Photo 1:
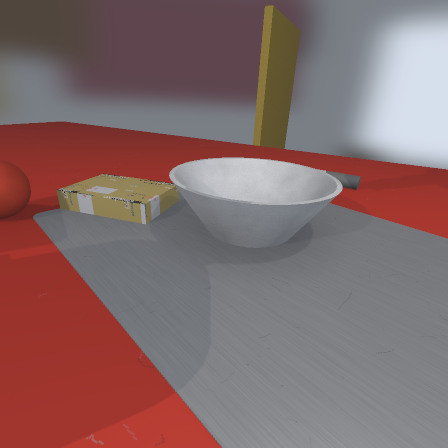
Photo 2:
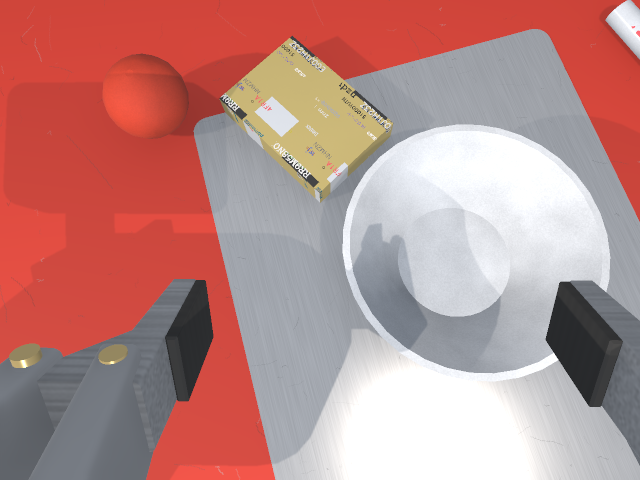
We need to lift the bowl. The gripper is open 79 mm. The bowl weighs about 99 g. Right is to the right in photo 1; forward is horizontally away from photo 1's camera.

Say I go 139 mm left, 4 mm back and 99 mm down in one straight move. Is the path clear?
Yes.
